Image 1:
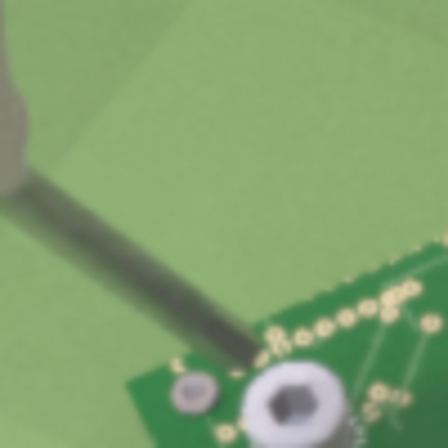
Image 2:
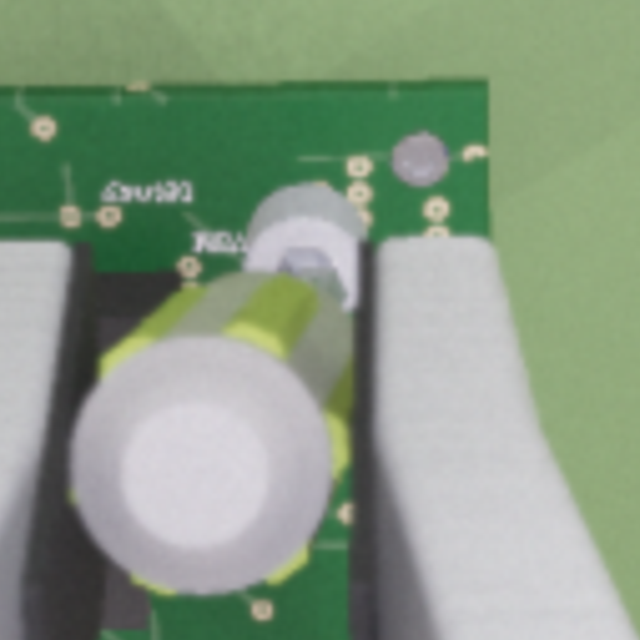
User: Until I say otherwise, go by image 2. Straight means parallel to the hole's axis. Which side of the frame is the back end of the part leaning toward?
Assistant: Left

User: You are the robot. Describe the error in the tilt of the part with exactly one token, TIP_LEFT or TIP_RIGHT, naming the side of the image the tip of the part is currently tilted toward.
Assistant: TIP_RIGHT

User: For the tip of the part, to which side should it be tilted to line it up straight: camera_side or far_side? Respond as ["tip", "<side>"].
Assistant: ["tip", "camera_side"]

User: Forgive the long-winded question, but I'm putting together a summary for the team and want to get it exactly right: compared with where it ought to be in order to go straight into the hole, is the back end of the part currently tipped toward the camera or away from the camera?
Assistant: Toward

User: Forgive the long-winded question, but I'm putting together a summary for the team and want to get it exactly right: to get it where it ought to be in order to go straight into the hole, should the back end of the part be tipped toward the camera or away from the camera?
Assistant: Away

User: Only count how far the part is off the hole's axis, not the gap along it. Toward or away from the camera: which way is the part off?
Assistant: Toward the camera

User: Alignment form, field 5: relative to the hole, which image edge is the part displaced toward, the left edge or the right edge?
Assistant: Right edge

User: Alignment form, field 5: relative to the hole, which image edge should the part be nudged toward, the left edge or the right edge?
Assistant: Left edge

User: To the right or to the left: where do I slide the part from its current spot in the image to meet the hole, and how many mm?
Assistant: To the left, 1.1 mm
